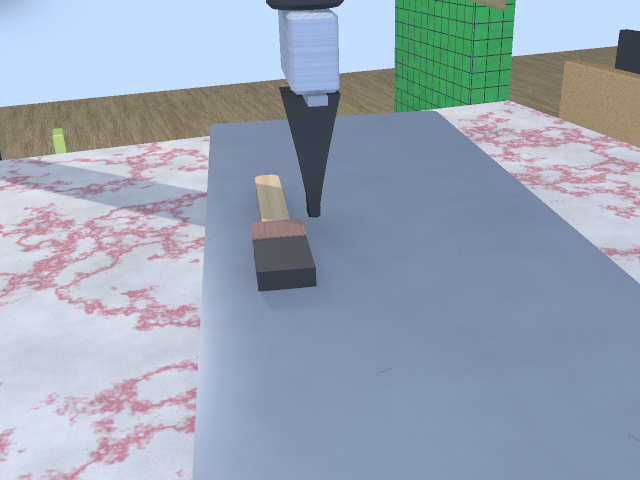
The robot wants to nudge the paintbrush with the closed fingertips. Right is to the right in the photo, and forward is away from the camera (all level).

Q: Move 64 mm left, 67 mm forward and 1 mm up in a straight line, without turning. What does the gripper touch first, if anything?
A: The paintbrush
